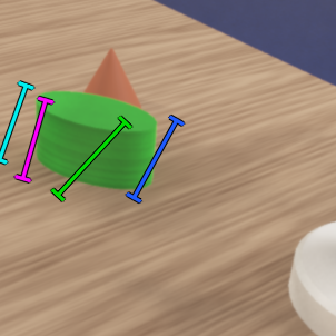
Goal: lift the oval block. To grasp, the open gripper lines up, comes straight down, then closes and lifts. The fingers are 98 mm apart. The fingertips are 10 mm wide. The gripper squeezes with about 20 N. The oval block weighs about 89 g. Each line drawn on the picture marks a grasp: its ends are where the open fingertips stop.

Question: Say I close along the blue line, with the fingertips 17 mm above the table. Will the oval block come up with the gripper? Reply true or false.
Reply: false
